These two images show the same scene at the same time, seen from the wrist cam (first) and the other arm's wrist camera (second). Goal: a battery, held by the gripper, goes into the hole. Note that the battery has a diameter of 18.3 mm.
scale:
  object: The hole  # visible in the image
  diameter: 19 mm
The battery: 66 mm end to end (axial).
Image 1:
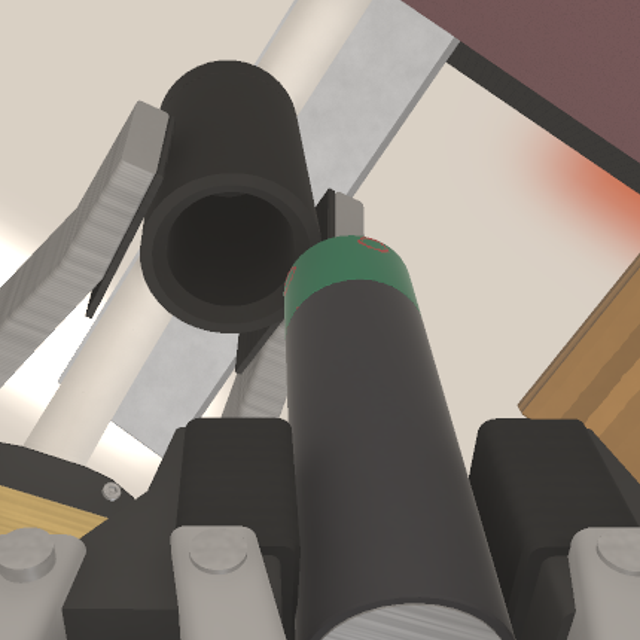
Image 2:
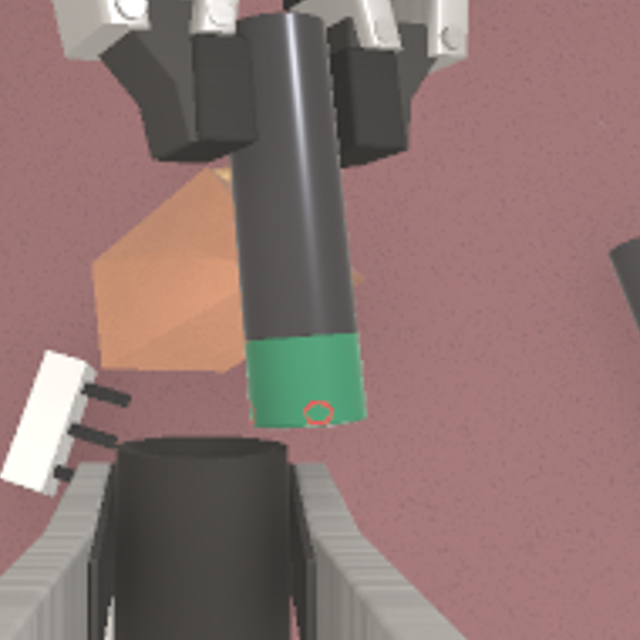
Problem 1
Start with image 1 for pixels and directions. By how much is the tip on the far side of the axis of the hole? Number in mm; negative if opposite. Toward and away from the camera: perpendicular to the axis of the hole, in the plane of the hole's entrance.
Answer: 6

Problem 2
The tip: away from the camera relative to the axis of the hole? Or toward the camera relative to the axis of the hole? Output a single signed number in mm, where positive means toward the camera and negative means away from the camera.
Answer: -6

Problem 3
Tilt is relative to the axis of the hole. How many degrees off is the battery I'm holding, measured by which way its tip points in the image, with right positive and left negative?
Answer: 2°

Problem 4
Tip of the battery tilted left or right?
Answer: Right

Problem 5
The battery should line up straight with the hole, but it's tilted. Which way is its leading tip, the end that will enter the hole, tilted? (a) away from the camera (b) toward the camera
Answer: a

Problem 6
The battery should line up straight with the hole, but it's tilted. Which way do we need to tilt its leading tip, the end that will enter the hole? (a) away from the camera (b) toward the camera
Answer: b
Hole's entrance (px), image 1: [231, 258]
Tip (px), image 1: [347, 292]
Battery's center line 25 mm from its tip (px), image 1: [362, 392]
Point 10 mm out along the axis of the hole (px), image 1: [232, 296]
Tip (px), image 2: [308, 422]
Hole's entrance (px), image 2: [202, 446]
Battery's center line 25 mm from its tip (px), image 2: [293, 261]
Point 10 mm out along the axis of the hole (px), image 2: [202, 378]
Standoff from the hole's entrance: 3 mm
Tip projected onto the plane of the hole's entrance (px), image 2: [309, 443]
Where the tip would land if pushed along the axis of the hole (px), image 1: [344, 281]
